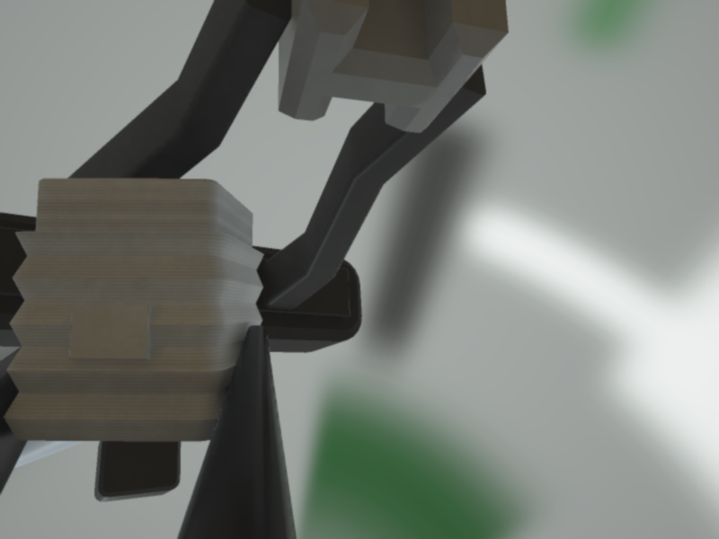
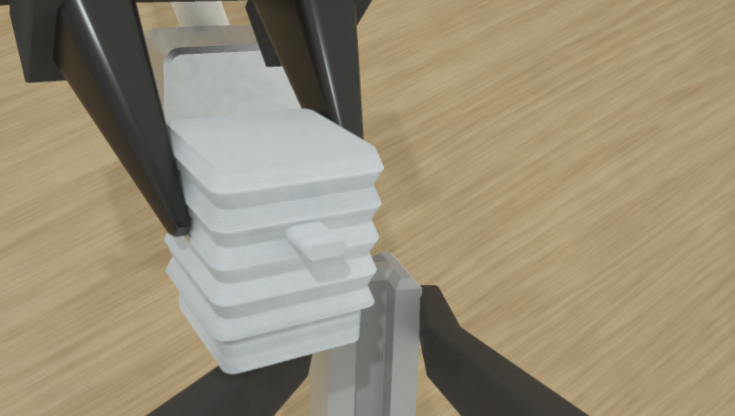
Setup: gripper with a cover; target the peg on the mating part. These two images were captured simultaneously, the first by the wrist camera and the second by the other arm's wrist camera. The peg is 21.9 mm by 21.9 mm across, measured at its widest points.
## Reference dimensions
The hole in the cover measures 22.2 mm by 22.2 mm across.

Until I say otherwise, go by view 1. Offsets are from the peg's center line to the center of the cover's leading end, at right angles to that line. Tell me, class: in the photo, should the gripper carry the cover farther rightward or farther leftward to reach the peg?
It should carry it farther rightward.
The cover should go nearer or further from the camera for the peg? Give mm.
Nearer, 33 mm.
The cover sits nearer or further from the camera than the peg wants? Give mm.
Further, 33 mm.
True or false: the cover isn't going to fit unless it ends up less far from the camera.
True
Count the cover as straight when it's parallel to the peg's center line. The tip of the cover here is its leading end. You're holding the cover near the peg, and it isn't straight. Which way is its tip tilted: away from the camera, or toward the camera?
toward
